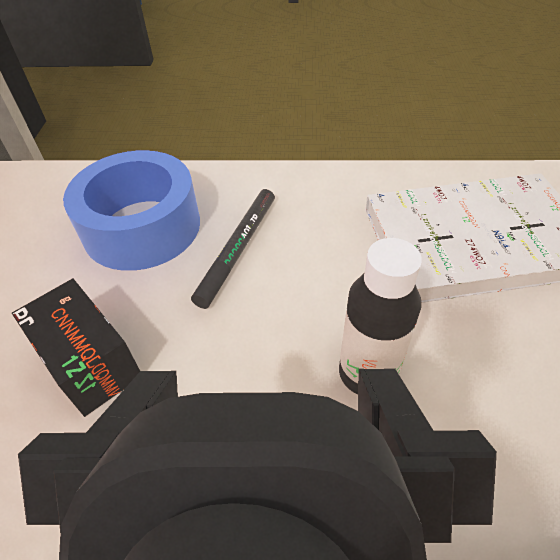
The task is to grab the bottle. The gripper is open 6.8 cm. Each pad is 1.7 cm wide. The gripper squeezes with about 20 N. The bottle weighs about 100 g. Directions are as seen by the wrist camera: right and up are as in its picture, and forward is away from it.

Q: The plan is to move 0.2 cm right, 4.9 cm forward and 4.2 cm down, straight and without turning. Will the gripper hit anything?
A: No.

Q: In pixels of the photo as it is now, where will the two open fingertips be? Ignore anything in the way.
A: (204, 452) and (344, 451)

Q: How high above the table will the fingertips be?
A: 7.5 cm
